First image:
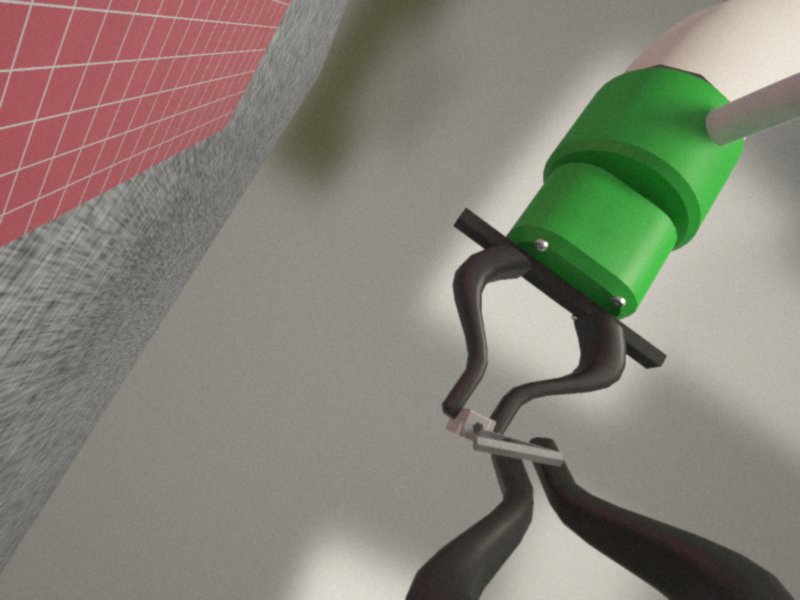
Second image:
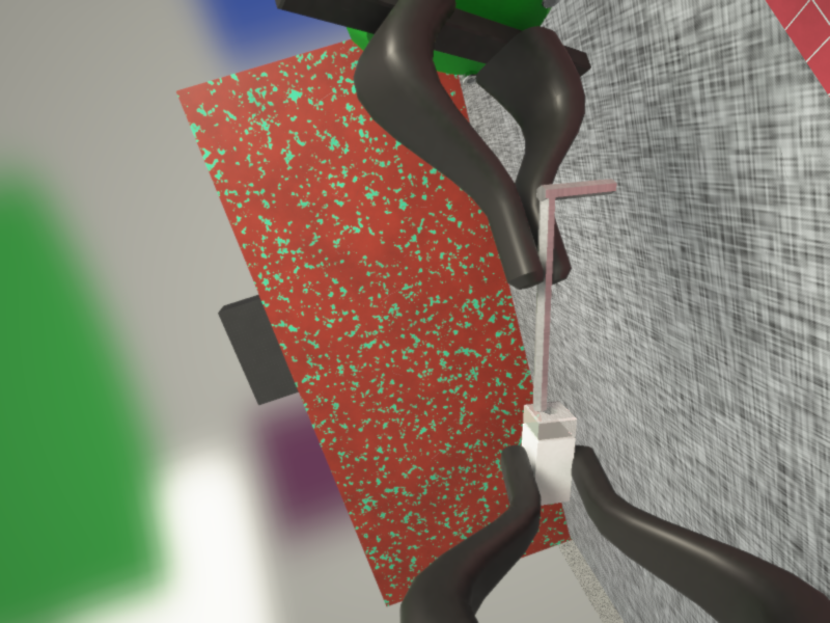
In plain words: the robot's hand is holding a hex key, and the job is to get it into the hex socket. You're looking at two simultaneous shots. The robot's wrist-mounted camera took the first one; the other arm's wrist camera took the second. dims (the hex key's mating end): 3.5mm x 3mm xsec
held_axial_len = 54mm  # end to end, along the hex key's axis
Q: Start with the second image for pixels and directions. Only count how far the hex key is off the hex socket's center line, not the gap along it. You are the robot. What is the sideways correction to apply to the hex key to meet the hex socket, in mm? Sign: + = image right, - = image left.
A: +2 mm
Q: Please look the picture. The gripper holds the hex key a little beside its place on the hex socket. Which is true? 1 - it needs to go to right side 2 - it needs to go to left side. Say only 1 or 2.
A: 1
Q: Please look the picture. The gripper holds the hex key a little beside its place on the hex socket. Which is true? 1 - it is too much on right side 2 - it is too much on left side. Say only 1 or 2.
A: 2
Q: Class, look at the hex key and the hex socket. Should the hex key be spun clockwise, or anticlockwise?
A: clockwise
